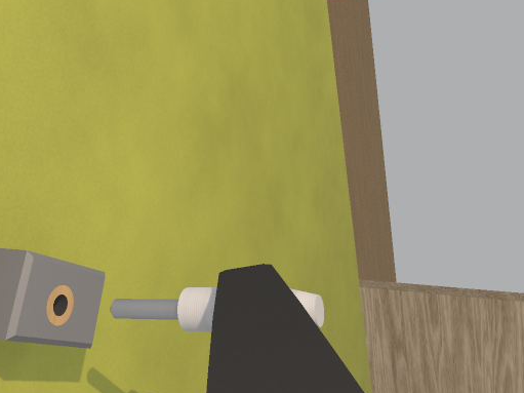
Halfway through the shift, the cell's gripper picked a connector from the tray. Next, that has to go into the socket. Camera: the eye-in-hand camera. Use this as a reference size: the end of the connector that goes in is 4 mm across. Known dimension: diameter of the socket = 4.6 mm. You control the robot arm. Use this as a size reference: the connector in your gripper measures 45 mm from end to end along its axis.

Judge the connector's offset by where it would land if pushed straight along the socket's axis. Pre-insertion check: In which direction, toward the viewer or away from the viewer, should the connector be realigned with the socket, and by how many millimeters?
Toward the viewer, 3.0 mm
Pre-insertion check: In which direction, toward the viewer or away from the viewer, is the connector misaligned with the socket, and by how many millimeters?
Away from the viewer, 3.0 mm
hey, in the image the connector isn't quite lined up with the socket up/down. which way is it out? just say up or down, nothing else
up
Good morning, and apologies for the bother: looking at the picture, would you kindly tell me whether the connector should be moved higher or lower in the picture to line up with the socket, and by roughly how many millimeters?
Lower, by 0.8 mm
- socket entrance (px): (60, 305)
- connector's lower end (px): (114, 308)
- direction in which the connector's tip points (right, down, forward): [-0.88, 0.13, 0.46]
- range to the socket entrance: 13.5 cm
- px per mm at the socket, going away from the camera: 3.1
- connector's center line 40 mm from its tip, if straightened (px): (293, 333)
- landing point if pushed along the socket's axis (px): (70, 302)
